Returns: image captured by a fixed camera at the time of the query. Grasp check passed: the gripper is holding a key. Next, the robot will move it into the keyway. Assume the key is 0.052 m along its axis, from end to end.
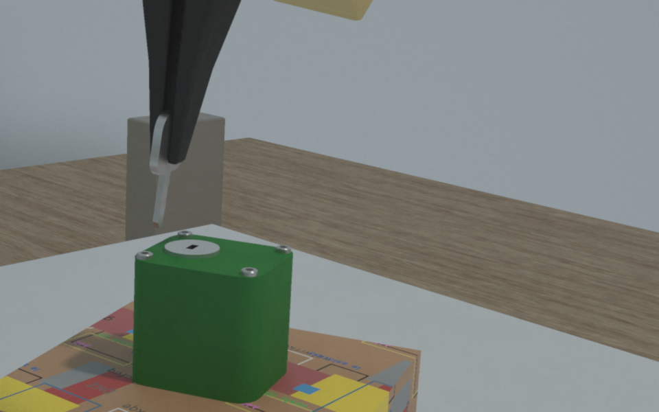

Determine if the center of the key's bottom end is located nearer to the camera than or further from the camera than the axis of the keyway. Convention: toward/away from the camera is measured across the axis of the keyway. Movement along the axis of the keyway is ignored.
further

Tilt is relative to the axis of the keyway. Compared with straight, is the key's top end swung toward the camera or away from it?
The top end is swung toward the camera.

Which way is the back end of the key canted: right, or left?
It's canted right.

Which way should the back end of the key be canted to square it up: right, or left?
It should be canted left.

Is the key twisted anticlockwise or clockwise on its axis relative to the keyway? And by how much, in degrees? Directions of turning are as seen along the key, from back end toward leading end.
Can't tell exactly from this view: probably between 15.0 degrees clockwise and 18.0 degrees anticlockwise. A closer look or another angle would help.
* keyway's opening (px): (192, 247)
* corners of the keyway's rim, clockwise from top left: (185, 248), (192, 244), (199, 245), (192, 249)
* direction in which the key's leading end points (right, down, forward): [-0.17, 0.94, 0.28]
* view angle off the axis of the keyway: 74.1 degrees
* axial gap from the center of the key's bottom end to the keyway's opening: 6.3 mm
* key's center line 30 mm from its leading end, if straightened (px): (159, 158)
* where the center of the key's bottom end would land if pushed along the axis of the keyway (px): (157, 241)
